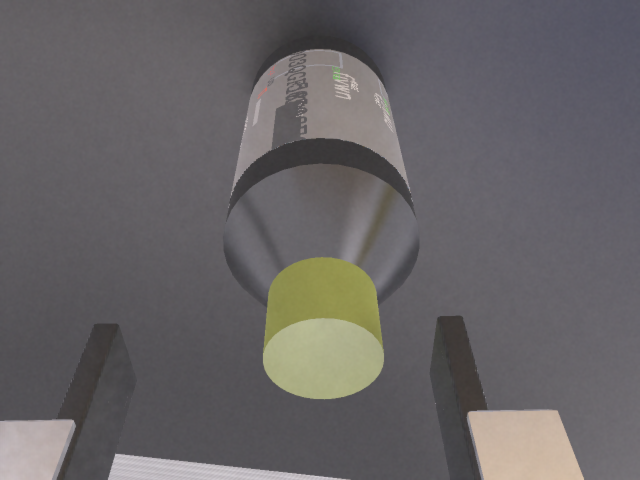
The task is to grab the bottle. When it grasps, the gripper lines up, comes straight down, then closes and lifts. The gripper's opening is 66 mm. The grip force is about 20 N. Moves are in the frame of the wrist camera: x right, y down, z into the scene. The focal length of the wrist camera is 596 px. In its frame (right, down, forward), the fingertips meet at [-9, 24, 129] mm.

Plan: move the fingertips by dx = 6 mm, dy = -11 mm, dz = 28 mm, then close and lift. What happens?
It's held firmly, and lifts cleanly.
